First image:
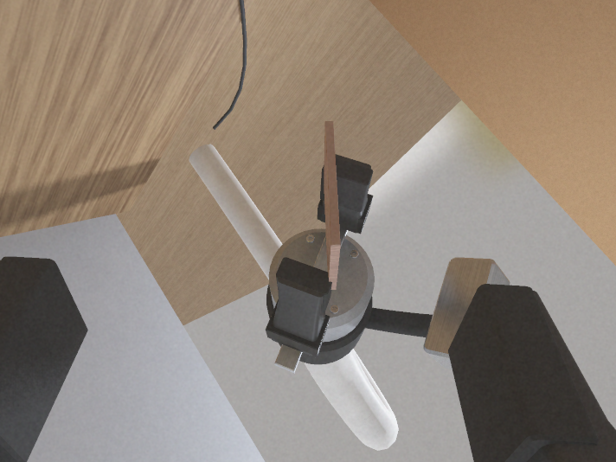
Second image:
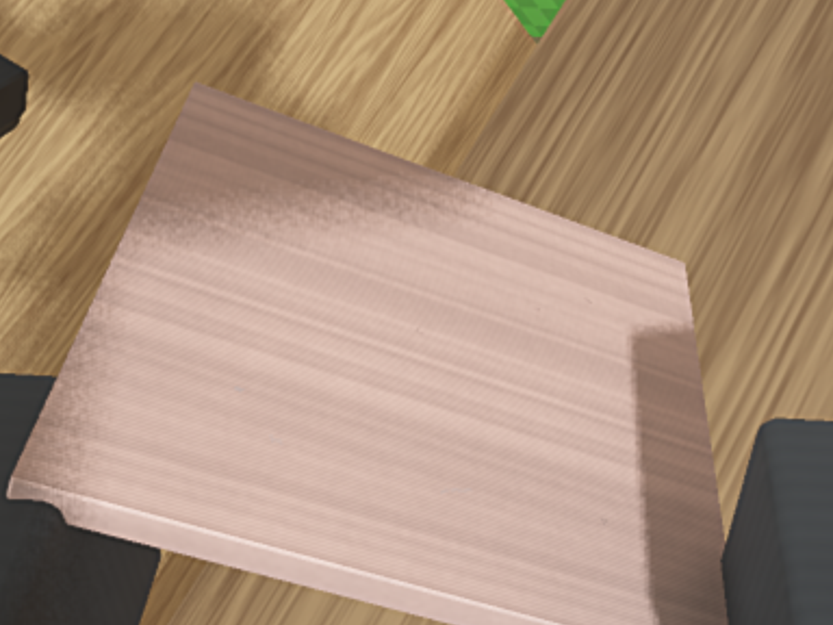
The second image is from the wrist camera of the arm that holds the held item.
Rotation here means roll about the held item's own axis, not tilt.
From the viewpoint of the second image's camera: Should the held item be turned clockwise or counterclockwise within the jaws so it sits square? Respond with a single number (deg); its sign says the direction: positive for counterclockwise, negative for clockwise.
+22

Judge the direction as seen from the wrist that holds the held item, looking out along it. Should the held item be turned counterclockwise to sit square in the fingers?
Yes

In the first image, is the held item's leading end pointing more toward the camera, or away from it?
Toward

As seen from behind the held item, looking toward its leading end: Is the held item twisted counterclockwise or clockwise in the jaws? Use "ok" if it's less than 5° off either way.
Clockwise

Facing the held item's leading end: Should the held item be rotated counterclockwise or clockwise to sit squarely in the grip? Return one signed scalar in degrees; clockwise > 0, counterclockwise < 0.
+22
